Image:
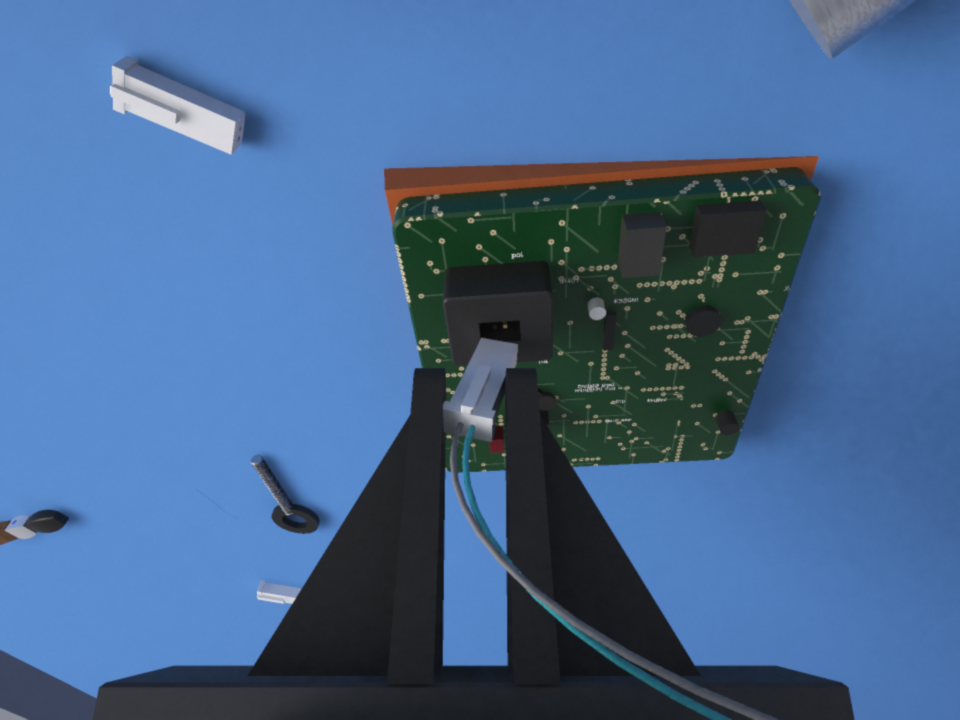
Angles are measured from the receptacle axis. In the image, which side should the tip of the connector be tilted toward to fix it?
Left
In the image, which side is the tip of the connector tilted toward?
Right
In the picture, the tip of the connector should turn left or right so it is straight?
left
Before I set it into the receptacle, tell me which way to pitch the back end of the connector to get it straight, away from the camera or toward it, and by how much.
Away from the camera by 9°
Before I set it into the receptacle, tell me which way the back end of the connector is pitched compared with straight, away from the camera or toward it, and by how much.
Toward the camera by 9°
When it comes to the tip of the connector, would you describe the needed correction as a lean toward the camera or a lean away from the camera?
Toward
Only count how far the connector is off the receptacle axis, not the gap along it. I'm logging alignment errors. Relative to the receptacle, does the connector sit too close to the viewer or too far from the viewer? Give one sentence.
It sits too far from the viewer.
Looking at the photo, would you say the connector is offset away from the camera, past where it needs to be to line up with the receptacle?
Yes
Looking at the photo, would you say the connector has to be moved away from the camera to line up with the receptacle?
No
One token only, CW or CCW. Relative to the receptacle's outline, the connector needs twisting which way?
CCW
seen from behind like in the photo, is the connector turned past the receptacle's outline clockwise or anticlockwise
clockwise
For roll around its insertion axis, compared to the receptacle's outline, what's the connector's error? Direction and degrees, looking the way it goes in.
Clockwise 5°
